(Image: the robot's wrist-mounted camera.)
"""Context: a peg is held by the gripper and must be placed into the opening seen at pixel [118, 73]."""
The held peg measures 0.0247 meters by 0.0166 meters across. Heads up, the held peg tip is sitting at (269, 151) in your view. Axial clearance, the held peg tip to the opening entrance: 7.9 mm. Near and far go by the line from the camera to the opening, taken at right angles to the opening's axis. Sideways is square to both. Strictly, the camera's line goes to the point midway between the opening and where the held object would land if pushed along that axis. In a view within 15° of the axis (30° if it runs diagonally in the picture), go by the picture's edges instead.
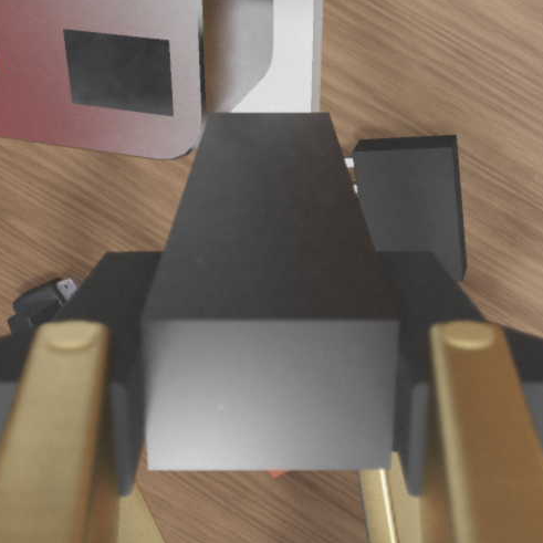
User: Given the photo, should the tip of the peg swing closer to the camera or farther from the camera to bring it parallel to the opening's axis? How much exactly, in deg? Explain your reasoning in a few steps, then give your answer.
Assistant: Tip at (269, 151)
50 mm back along its center line: (269, 221)
If it were straight, that would be at (176, 269)
The difference has a component of 88.9 px closer to the camera
At about 5.01 px/mm, that's 88.9 / 5.01 = 17.7 mm
Its tail end leans asin(17.7 / 50) = 21° that way, so its tip points farther from the camera
Answer: Closer, 21°

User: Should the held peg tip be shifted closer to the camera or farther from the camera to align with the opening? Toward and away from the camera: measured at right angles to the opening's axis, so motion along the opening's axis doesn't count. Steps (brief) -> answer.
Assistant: Tip at (269, 151), opening at (118, 73)
Gap along the axis ≈ 7.9 mm
Pushed straight in, it lands at (280, 137)
Its miss has a component of 76.3 px closer to the camera
Scale that way ≈ 3.93 px/mm
Offset = 76.3 / 3.93 = 19.4 mm
Answer: Farther

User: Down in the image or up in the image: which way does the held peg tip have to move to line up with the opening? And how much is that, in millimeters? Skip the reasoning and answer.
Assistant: Up, 34.0 mm

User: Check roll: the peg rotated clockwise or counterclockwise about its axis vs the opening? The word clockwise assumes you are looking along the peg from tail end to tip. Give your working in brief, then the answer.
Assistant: Across its tip, its midline runs from (210, 151) to (328, 151)
Matched to the opening, that would run from (210, 149) to (328, 153)
So it's rolled about 2° counterclockwise
Answer: Counterclockwise

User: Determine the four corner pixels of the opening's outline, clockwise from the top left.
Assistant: (62, 28), (169, 40), (173, 116), (72, 103)

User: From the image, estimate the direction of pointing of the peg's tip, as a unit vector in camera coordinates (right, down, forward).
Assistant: [0.00, -0.37, 0.93]
